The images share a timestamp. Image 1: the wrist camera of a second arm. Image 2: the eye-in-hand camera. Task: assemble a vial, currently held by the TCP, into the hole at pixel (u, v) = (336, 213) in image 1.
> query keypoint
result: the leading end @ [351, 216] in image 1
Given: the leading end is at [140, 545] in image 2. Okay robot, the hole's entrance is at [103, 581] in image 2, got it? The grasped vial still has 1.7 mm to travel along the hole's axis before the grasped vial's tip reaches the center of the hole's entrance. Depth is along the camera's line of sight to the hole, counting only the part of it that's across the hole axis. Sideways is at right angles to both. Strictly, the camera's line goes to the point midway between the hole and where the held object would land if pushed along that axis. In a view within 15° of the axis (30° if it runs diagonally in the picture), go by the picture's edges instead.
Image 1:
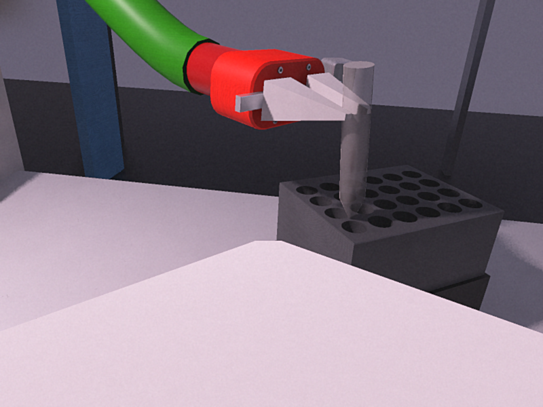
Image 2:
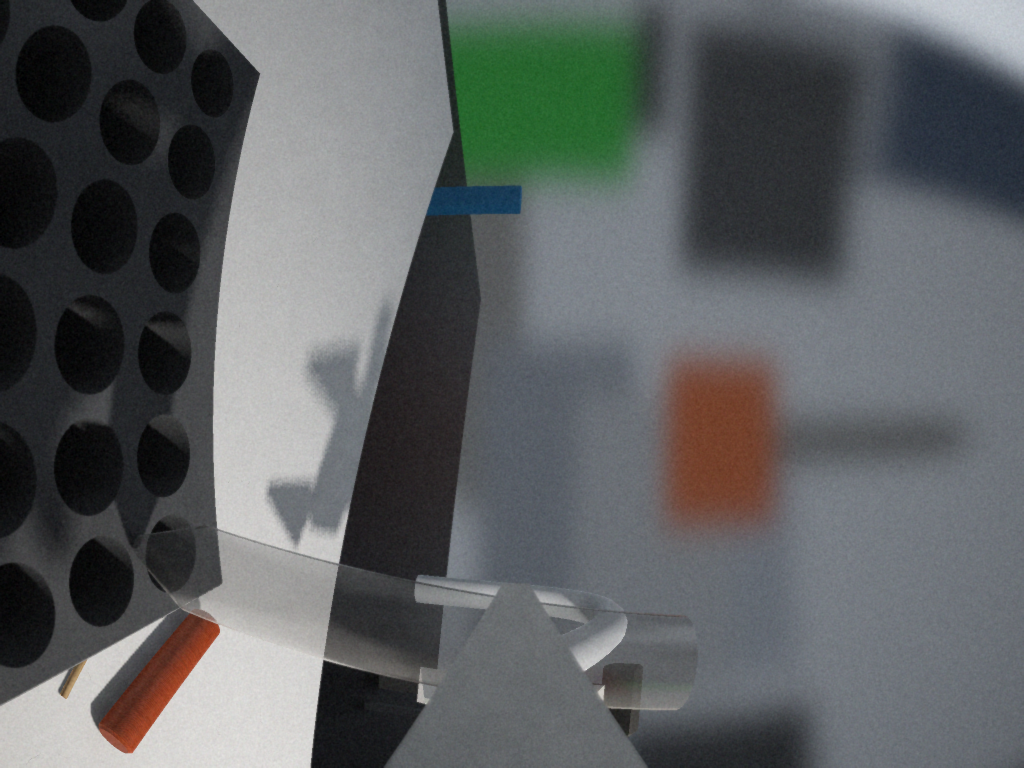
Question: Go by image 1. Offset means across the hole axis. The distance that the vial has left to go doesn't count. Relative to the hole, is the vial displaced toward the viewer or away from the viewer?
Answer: Toward the viewer
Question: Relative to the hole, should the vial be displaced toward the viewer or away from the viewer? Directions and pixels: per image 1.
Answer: Away from the viewer
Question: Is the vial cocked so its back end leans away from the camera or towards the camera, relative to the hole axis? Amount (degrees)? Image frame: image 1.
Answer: Towards, 7°
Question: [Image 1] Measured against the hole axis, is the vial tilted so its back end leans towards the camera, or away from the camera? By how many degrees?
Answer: Towards, 7°
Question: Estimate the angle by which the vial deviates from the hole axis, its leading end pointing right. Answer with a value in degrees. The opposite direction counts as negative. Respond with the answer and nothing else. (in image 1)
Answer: 4
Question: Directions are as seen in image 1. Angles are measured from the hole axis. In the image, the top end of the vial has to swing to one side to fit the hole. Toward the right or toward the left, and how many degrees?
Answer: Toward the right, 4°
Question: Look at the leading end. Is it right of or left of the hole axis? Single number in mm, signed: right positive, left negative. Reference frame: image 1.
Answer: 12.1
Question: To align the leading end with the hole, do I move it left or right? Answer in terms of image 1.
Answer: Left
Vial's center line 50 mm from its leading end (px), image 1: [354, 161]
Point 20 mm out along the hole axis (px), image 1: [339, 191]
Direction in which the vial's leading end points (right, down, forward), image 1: [0.06, 0.85, 0.52]
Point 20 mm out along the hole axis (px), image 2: [164, 603]
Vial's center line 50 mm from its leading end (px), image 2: [327, 610]
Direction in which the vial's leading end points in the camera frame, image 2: [-0.99, -0.16, 0.02]
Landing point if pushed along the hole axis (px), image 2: [135, 544]
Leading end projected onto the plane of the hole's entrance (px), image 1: [350, 218]
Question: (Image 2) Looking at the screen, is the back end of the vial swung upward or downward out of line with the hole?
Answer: downward
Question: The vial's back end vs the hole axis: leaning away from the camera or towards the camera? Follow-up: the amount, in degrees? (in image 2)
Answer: Away, 6°
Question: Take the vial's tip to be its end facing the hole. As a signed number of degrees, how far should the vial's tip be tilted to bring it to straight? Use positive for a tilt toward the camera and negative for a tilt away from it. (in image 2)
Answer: -6°
